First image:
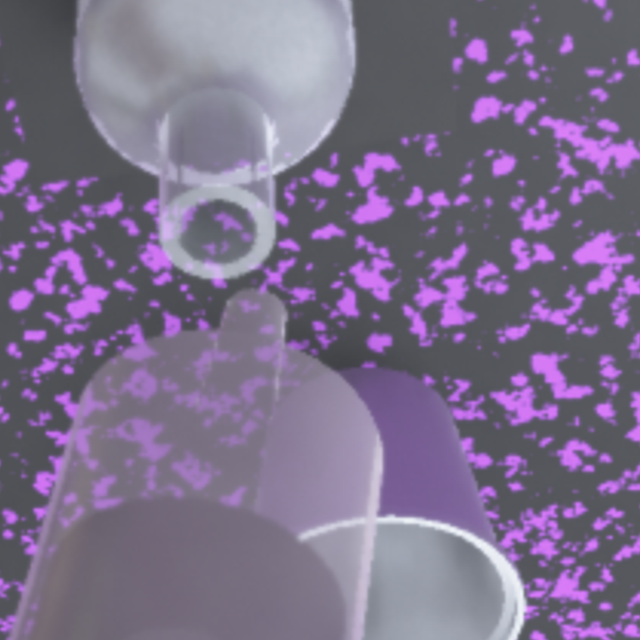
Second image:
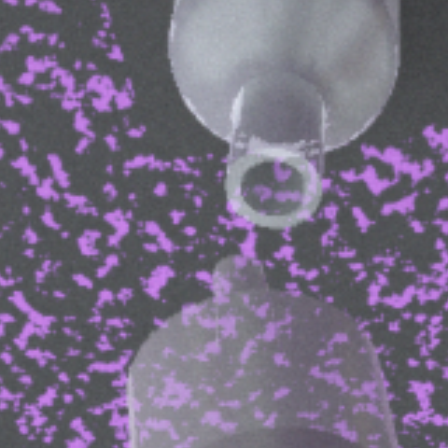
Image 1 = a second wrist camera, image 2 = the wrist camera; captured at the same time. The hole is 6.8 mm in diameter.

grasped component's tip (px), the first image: [255, 312]
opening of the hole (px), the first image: [217, 232]
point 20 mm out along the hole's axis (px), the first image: [220, 395]
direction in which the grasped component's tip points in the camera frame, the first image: [0.15, -0.72, 0.67]
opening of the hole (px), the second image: [273, 189]
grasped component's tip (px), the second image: [238, 274]
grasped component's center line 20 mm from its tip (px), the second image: [259, 419]
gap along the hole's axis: 11.9 mm
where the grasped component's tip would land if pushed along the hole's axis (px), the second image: [246, 199]
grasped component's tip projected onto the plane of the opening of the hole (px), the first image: [252, 219]

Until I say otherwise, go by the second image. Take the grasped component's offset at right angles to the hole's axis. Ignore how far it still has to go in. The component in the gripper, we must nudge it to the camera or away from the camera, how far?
To the camera, 1.7 mm.

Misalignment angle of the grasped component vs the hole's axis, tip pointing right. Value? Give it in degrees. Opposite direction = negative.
-9

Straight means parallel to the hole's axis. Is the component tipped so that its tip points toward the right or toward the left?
Its tip points toward the left.

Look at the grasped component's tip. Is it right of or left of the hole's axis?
left

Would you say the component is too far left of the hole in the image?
Yes

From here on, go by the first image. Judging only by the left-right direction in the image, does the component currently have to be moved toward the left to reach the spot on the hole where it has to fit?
Yes

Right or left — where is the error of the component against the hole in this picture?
Right
